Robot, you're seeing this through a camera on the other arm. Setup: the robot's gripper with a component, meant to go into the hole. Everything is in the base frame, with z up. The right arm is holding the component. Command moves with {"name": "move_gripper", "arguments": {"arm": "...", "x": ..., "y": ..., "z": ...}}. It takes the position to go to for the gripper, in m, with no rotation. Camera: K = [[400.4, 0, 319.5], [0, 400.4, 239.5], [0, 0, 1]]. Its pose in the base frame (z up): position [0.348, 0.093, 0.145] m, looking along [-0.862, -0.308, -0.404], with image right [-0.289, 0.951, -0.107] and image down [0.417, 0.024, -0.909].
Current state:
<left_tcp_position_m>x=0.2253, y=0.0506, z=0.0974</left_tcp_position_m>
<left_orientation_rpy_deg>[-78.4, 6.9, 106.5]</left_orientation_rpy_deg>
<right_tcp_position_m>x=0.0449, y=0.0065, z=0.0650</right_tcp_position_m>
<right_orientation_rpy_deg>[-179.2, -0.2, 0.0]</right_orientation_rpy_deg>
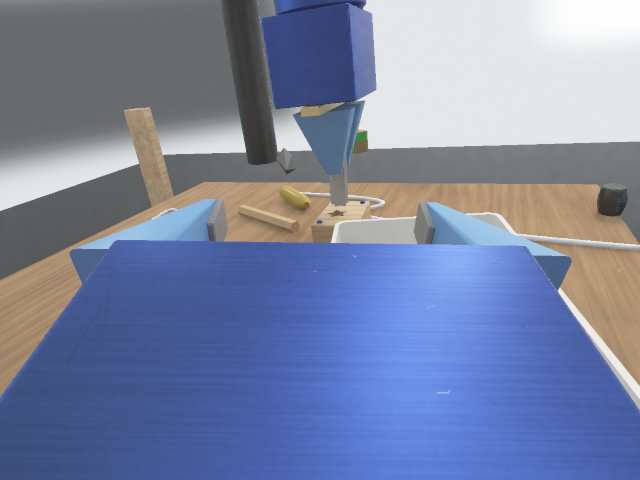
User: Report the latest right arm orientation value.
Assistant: [-179.2, -0.2, 0.0]
